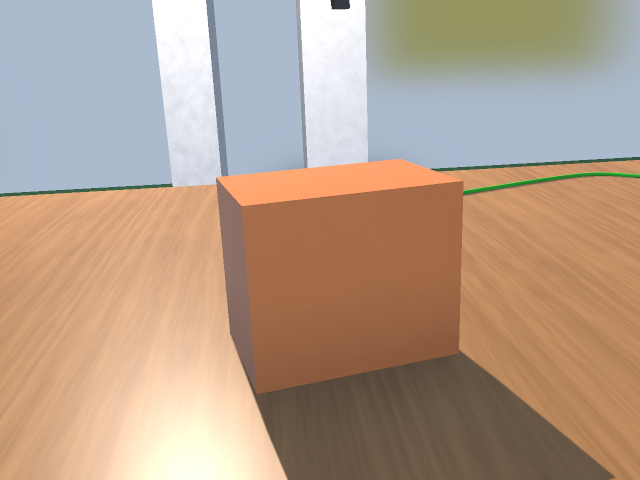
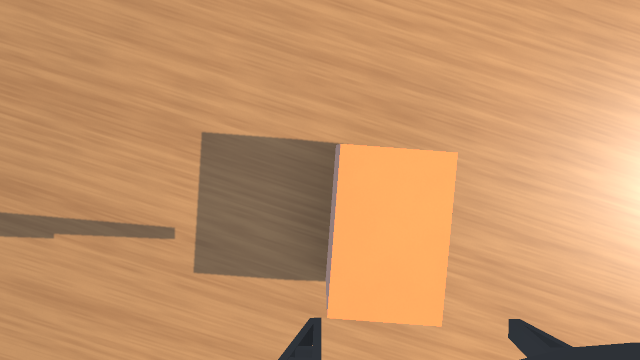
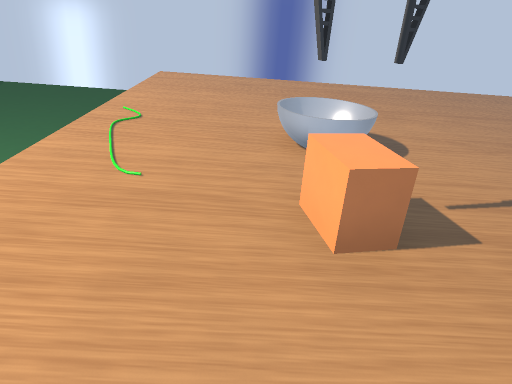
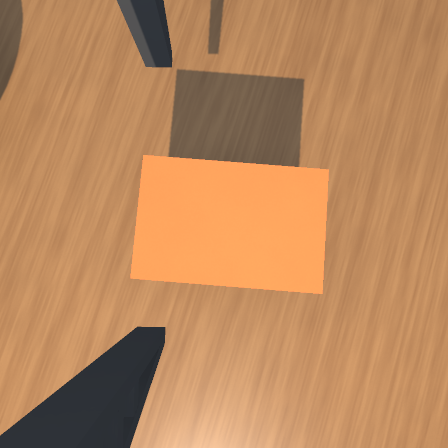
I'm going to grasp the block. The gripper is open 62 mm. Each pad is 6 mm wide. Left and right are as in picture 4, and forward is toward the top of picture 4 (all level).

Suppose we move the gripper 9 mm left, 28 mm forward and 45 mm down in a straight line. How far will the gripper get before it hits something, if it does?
All the way
